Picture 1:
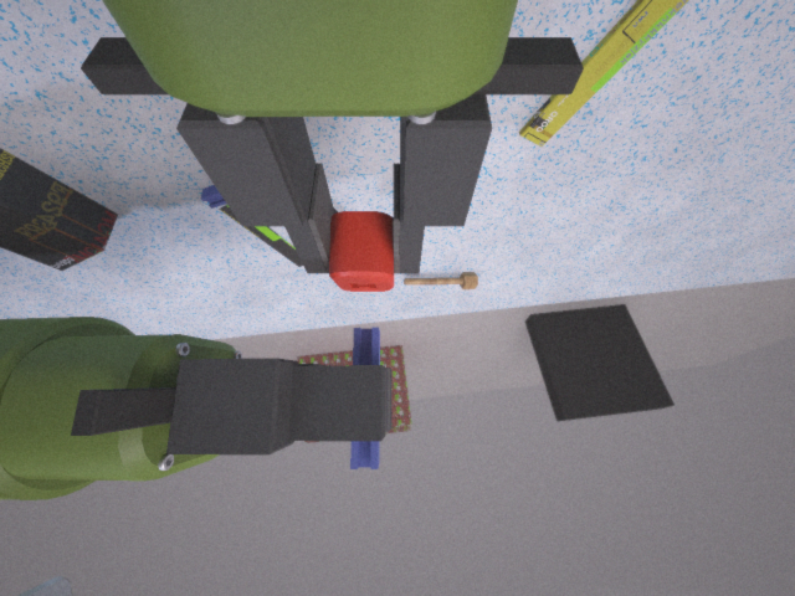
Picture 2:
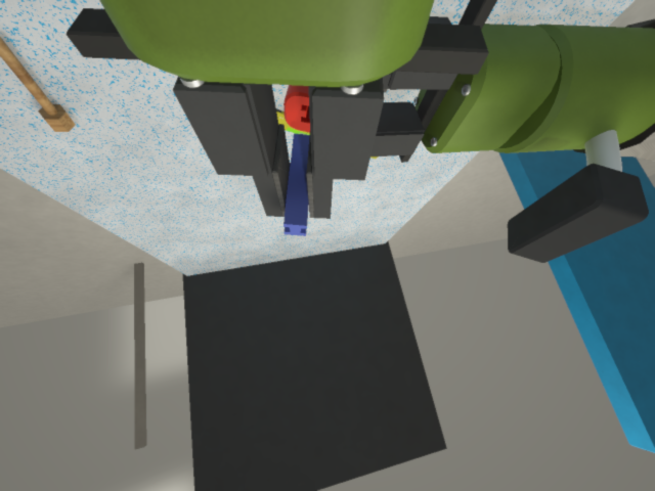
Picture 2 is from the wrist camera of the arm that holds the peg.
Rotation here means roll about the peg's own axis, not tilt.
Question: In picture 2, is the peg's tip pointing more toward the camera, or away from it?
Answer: Away
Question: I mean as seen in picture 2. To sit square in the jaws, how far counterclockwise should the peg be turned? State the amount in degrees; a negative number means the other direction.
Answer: +5.5
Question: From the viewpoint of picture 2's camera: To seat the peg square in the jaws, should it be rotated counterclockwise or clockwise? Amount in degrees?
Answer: Counterclockwise, 5.5°
